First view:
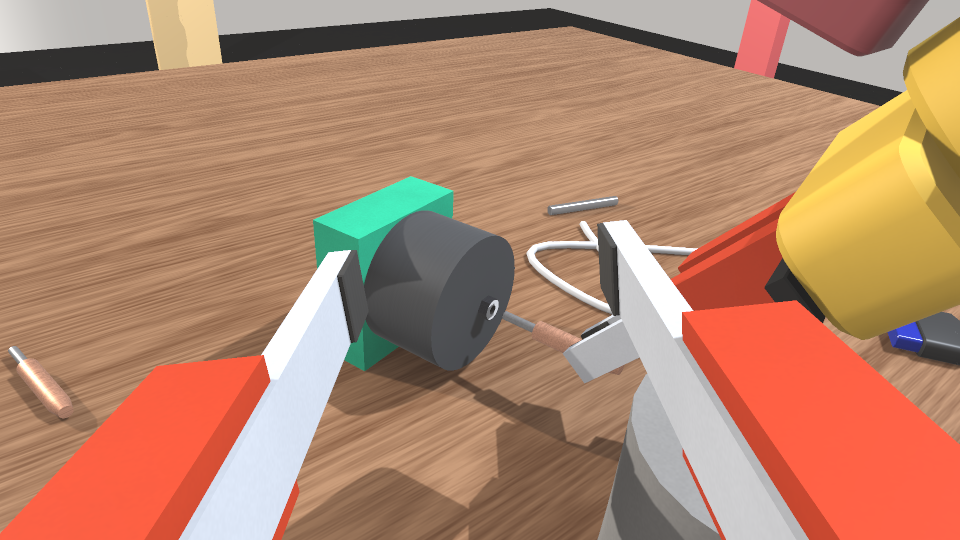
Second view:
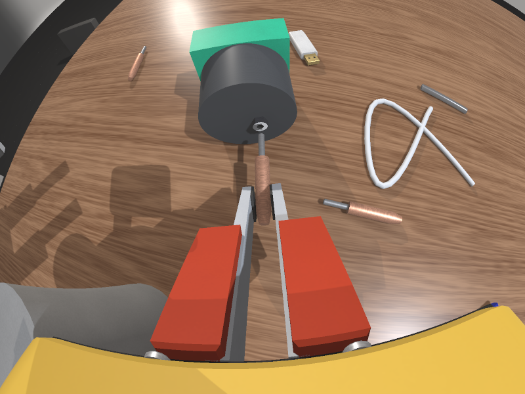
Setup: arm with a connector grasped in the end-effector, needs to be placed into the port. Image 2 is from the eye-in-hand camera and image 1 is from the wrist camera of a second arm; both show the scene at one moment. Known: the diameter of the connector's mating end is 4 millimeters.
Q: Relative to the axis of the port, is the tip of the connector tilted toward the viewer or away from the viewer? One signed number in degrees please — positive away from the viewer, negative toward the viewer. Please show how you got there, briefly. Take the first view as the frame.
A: If it were straight, the connector would be seen about 65° from end-on
It's seen about 62° from end-on
Its tail end leans 65 - 62 = 3° toward the viewer, so its tip points away from the viewer
Answer: 3
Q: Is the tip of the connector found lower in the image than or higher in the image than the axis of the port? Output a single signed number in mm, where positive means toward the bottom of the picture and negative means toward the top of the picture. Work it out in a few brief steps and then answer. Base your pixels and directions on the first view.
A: Tip at (504, 314), port at (492, 309)
Gap along the axis ≈ 6.2 mm
Pushed straight in, it lands at (492, 309)
Its miss has a component of 0.0 px toward the bottom of the picture
Scale that way ≈ 2.2 px/mm
Offset = 0.0 / 2.2 = 0.0 mm
Answer: 0.0
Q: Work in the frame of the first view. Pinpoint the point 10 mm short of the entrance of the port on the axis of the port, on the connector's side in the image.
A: (511, 317)
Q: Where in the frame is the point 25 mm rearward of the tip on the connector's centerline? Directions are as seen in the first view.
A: (550, 336)
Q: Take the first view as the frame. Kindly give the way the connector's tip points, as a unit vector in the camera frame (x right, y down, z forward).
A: [-0.79, -0.33, 0.52]
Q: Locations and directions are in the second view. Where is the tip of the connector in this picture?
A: (261, 134)
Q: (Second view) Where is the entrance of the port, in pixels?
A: (260, 126)
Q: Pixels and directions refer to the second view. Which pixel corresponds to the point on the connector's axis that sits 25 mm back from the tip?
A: (262, 169)
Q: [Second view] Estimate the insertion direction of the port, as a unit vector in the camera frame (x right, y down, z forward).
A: [-0.09, -0.94, 0.33]
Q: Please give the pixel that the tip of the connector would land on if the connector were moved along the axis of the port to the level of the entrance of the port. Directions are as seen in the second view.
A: (260, 126)
